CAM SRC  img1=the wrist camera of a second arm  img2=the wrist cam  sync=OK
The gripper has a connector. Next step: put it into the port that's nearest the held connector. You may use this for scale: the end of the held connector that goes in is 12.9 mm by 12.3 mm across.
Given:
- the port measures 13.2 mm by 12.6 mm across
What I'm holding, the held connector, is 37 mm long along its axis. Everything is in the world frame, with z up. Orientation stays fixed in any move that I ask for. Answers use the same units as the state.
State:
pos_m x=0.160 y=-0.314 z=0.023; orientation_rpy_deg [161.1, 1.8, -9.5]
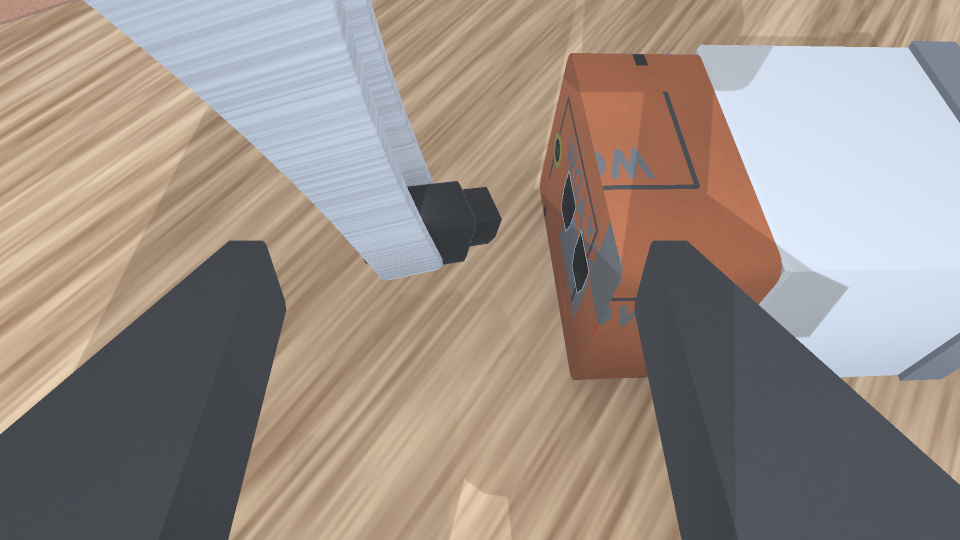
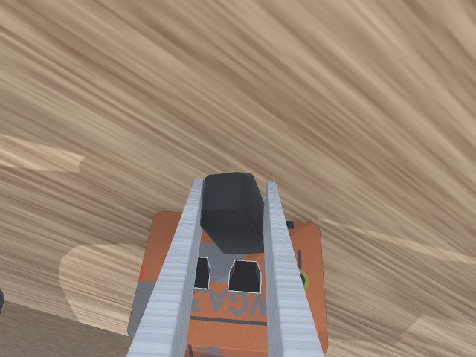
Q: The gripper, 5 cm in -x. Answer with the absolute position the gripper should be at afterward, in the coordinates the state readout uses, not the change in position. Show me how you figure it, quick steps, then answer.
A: Now at x=0.160 y=-0.314 z=0.023
Move by x=-0.050 y=0.000 z=0.000
x: 0.160 - 0.050 = 0.110
y: -0.314 + 0.000 = -0.314
z: 0.023 + 0.000 = 0.023
Final answer: x=0.110 y=-0.314 z=0.023
